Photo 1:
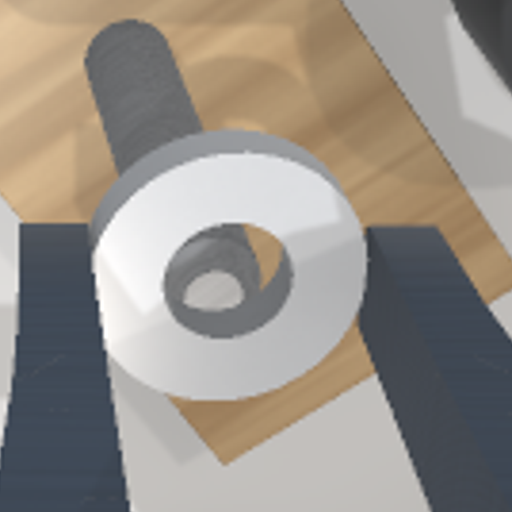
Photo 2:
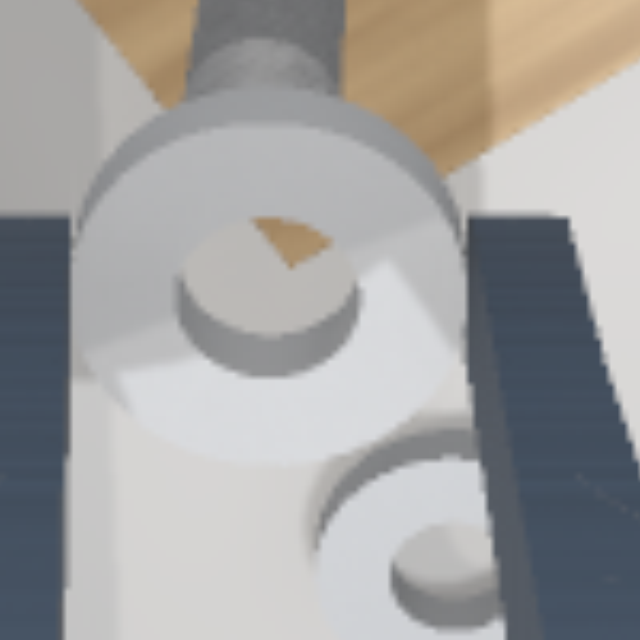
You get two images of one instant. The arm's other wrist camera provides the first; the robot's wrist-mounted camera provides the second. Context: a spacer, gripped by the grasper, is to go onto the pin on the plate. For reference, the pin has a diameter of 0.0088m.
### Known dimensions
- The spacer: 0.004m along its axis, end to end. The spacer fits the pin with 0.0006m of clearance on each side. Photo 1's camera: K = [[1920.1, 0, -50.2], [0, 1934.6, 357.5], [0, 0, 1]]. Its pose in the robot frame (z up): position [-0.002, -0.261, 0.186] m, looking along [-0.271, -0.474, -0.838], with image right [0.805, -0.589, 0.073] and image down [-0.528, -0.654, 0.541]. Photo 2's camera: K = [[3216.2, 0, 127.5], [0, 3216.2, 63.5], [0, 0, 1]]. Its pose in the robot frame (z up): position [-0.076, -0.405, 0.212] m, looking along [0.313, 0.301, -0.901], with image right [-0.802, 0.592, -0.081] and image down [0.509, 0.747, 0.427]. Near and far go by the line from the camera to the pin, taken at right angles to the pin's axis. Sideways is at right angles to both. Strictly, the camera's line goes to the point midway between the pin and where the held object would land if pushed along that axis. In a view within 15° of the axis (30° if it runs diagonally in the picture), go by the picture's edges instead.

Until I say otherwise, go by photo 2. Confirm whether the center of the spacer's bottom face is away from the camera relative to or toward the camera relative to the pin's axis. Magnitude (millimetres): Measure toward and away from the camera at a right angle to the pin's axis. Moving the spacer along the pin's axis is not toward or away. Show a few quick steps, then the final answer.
Photo 2: leading end at [269, 257], pin at [259, 125]
Photo 1: leading end at [218, 254], pin at [213, 297]
Let g be the gap along the axis, d the offset away from photo 2's camera, and s the offset to the right in photo 2
s ≈ 1.2 mm
In photo 2 it looks 7.1 mm out along the axis: 0.45 g + 0.89 d - 0.01 s = 7.1
In photo 1 it looks -3.0 mm out along the axis: 0.55 g - 0.76 d - 0.35 s = -3.0
Solving: g = 3.7 mm, d = 6.1 mm
Answer: away, 6.1 mm

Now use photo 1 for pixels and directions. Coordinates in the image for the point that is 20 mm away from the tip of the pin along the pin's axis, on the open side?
[264, 439]

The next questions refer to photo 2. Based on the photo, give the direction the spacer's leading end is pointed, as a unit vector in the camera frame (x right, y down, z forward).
[0.06, -0.45, 0.89]

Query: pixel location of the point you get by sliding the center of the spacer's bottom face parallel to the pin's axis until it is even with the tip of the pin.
[272, 225]

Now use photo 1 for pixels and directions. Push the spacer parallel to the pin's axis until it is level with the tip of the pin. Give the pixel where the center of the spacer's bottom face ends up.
[209, 230]
